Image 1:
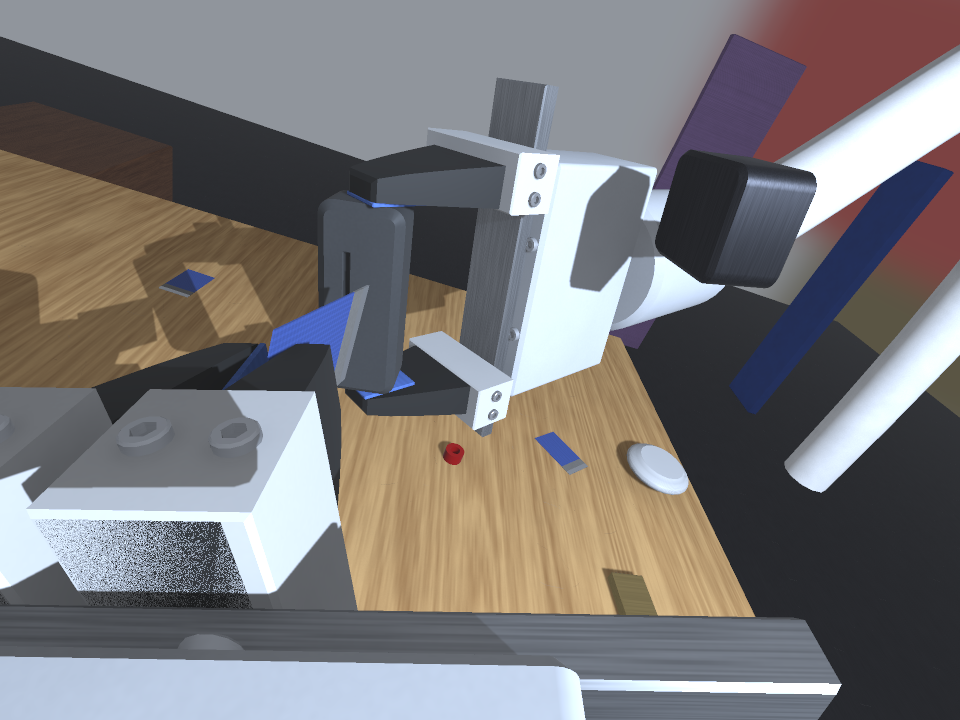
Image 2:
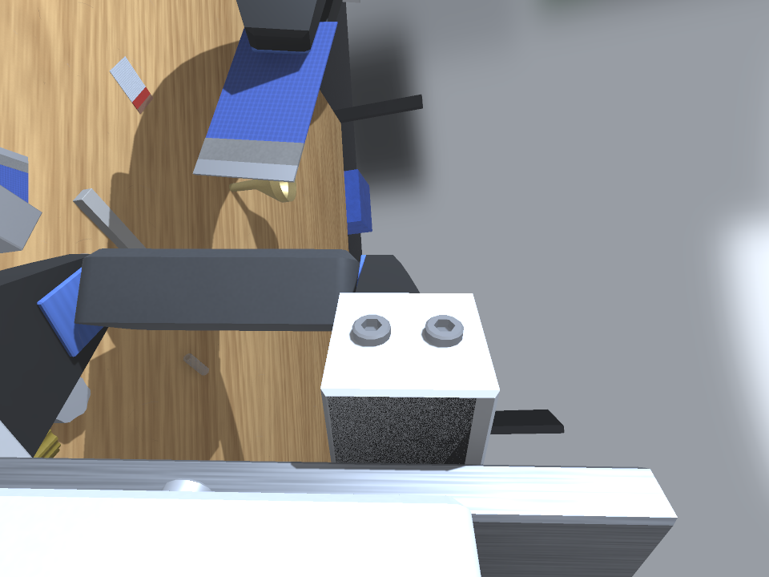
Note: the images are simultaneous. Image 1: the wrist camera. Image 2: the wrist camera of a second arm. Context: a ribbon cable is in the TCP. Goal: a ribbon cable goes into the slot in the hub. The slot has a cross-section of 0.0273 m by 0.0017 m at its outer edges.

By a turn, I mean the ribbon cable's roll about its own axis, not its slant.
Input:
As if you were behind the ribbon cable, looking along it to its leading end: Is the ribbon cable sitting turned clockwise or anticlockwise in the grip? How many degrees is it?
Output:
18° clockwise
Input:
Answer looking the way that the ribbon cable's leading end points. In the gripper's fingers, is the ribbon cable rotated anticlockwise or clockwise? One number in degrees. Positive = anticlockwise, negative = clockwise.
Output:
-18
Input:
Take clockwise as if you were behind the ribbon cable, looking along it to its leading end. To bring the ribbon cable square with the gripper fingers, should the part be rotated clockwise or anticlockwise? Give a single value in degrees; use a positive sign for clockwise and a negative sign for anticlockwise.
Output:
-18
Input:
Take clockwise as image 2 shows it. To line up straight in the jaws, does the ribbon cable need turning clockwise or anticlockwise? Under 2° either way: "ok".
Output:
clockwise
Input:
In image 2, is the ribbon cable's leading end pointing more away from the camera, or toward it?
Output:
toward
